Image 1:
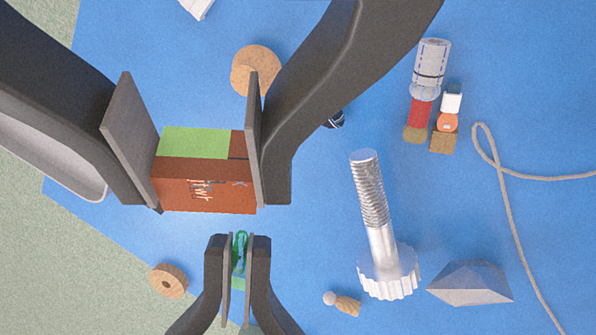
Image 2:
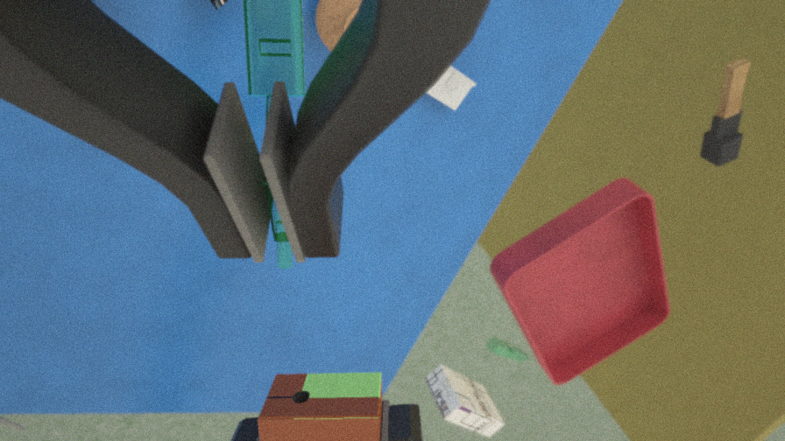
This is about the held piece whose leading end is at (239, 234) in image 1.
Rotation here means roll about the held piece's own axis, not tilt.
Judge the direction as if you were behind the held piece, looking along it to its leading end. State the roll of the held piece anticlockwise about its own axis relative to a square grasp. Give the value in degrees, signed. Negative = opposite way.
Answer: 12
